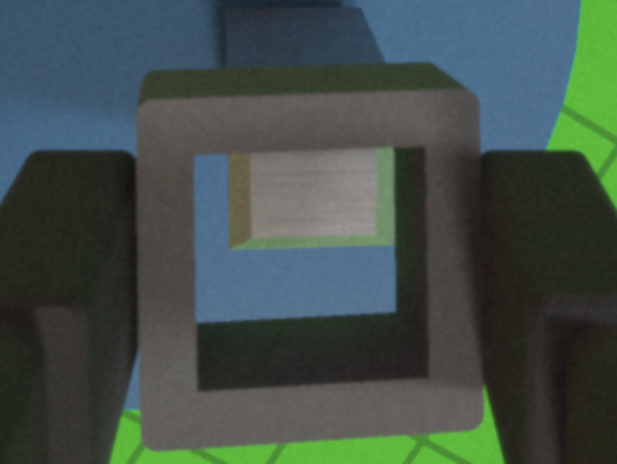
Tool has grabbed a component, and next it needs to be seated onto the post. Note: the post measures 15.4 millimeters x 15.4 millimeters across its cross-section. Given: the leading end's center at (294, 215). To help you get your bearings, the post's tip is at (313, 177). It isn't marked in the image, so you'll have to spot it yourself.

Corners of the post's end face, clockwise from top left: (250, 117), (377, 114), (375, 234), (251, 238)
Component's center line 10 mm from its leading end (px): (307, 253)
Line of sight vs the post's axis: 23°
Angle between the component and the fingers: 11°
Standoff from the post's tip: 9.0 mm
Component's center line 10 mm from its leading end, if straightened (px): (302, 273)
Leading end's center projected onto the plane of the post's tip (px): (288, 173)
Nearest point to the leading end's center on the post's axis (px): (322, 219)

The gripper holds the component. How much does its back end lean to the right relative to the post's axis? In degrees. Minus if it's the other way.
4

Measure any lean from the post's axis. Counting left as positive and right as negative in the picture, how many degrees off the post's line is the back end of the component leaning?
-4°

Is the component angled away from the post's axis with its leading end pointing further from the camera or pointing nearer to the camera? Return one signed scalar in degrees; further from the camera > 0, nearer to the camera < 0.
8

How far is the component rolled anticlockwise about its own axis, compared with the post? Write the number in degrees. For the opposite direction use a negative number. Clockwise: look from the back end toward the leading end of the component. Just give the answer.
0

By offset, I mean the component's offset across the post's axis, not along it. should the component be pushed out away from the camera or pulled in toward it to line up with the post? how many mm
pushed out away from the camera, 0.8 mm

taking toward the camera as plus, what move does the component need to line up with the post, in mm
-0.8 mm
